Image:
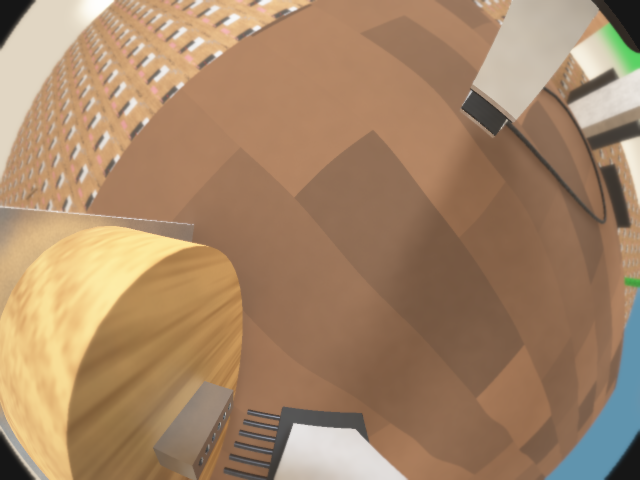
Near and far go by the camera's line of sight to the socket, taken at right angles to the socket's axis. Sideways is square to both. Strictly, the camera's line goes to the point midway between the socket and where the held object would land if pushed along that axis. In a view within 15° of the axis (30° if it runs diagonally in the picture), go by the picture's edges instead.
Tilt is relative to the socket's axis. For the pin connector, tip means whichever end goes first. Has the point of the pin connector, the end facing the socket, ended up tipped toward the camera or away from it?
Away from it
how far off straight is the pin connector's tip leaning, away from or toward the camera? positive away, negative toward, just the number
+2°
